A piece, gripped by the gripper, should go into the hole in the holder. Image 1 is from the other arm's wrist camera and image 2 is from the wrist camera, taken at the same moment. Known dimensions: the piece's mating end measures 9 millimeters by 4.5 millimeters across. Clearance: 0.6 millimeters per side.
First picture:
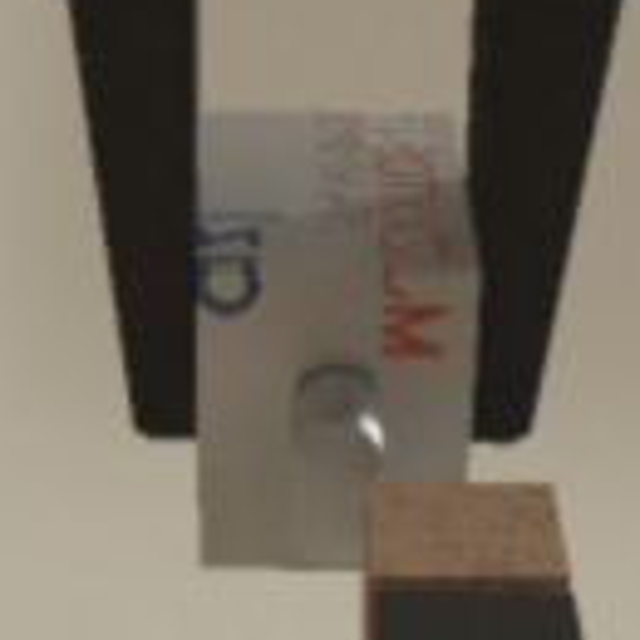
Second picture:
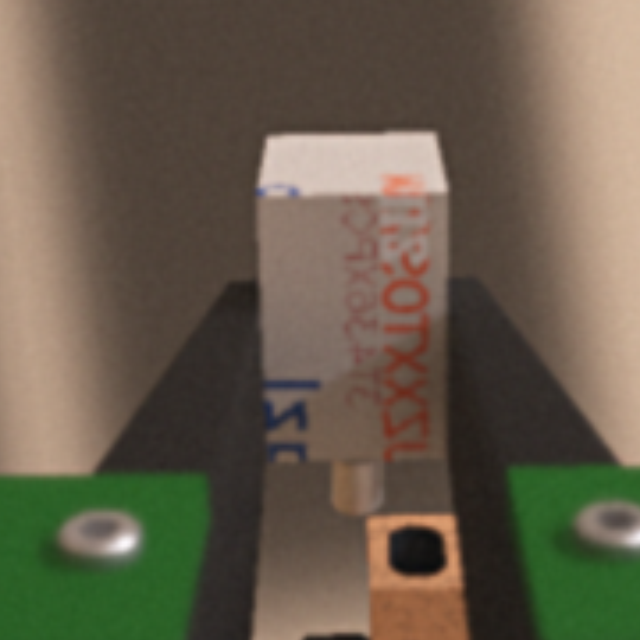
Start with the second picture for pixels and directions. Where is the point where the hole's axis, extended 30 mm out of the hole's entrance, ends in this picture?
(417, 254)

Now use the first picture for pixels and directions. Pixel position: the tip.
(338, 495)

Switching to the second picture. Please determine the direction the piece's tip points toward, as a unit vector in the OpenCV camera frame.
[0.01, 0.92, 0.38]

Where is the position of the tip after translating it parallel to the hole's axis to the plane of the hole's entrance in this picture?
(358, 562)

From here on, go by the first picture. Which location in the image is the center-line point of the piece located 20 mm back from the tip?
(329, 332)

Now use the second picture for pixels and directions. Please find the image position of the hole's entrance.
(416, 550)

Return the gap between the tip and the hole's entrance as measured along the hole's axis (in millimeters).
7.5

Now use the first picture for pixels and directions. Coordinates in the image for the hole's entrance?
(452, 602)

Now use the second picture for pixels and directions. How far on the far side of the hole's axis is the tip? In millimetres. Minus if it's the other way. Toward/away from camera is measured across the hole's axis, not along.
-2.1

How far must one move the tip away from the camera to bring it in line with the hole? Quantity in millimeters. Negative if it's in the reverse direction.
+2.1

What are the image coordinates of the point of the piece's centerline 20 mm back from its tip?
(353, 289)

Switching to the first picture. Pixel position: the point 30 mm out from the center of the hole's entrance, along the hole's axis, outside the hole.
(421, 345)

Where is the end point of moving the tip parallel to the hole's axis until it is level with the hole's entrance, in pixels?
(342, 568)

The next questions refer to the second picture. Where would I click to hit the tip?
(357, 492)

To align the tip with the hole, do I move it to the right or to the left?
right

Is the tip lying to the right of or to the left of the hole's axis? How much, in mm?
5.6 mm left

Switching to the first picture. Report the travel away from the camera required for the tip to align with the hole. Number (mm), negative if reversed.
+2.6

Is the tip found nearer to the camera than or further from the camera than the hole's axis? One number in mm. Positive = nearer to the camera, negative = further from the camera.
+2.6
